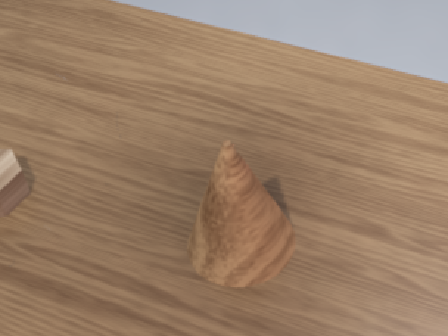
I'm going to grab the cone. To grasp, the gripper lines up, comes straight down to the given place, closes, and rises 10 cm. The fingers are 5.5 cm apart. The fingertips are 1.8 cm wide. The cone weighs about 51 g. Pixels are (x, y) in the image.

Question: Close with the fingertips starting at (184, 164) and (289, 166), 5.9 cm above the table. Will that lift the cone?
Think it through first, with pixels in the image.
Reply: Way in: clear.
The fingers overlap it by 2.1 cm from their tips.
Width at the pads: 1.8 cm
Once gripped, the pads press on it about 20° from head-on.
Weight: about 51 g
Center of mass: (237, 218), 0.2 cm horizontally from the middle of where it's gripped
The pads can hold that.
Answer: Yes.
